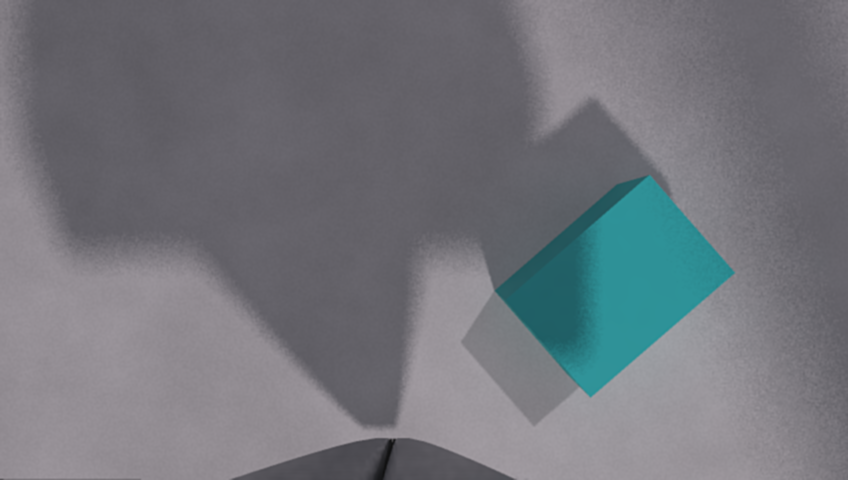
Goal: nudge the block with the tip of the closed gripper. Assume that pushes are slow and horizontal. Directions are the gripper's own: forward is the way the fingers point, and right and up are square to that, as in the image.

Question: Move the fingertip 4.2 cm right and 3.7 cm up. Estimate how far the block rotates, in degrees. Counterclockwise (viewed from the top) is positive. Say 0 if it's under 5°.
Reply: 0
